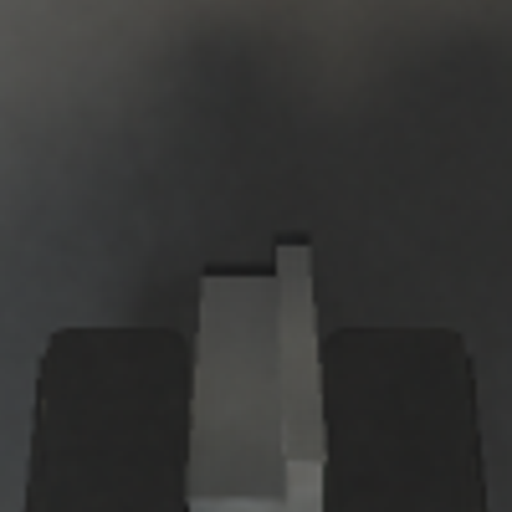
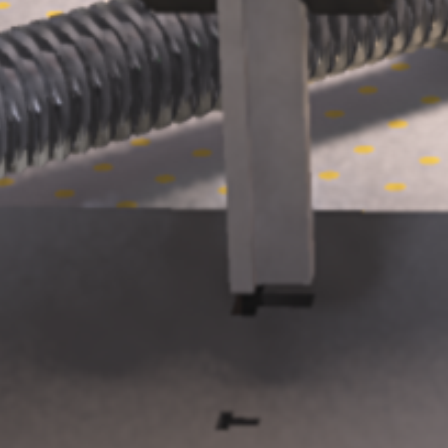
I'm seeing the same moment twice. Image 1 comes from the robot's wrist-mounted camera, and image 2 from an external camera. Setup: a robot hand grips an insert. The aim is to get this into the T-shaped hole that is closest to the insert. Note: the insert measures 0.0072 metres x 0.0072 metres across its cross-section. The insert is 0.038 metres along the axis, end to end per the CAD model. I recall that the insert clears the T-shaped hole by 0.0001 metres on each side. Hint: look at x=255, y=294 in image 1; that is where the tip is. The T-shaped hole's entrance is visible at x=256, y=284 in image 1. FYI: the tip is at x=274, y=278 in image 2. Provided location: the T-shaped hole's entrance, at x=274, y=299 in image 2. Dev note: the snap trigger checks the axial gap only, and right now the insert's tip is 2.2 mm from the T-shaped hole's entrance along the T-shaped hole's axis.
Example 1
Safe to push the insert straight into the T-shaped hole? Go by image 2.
Yes. It's lined up and straight, so push it straight in.
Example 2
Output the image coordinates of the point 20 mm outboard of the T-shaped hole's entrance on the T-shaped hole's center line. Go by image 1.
x=256, y=387
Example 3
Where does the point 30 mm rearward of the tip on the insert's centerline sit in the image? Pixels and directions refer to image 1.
x=255, y=463
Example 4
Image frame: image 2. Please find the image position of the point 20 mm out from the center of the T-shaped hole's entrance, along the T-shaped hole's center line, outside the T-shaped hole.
x=267, y=101
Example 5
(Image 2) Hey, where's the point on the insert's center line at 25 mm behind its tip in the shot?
x=264, y=28
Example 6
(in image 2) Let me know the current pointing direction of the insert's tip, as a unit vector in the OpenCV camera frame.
[0.09, 0.89, 0.44]
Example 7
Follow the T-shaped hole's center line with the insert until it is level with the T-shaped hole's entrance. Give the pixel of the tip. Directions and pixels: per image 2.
x=275, y=299
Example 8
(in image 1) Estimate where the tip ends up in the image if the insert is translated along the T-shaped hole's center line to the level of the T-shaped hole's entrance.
x=255, y=285
